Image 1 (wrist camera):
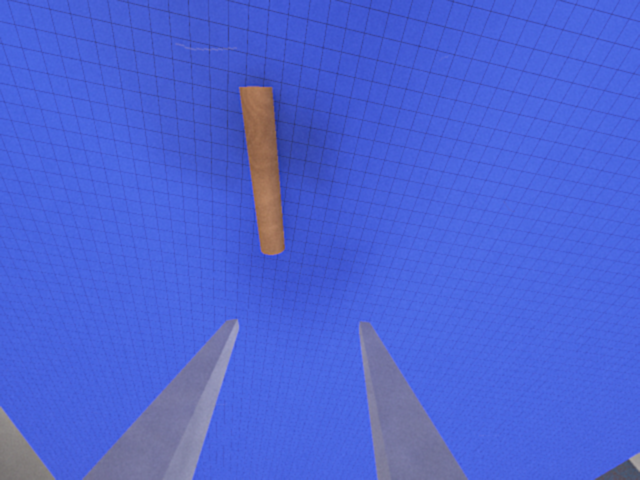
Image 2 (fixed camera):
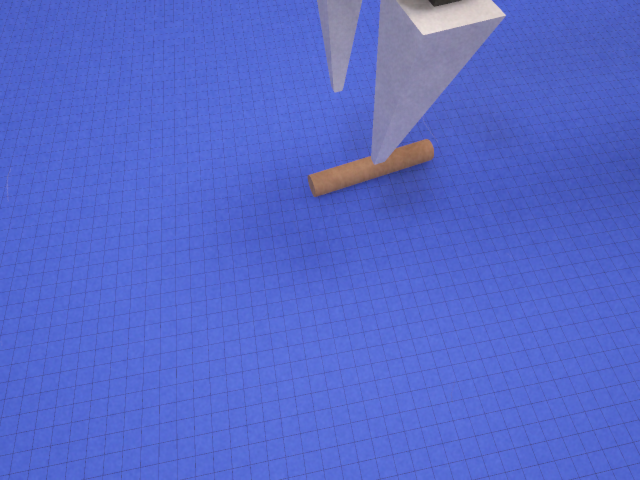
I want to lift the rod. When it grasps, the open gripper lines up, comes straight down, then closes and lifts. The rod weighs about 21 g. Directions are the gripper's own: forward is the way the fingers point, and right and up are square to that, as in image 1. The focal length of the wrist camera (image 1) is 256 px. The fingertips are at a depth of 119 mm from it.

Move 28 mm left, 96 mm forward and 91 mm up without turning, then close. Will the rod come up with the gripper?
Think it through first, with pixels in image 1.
Open fingertips: (216, 97) and (306, 98)
Their height above the table: 10 mm
Way in: clear.
The fingers overlap it by 10 mm from their tips.
Width at the pads: 18 mm
Once gripped, the pads press on it about 5° from head-on.
Weight: about 21 g
Center of mass: (265, 180), 52 mm horizontally from the middle of where it's gripped
The pads can hold that.
Answer: Yes.
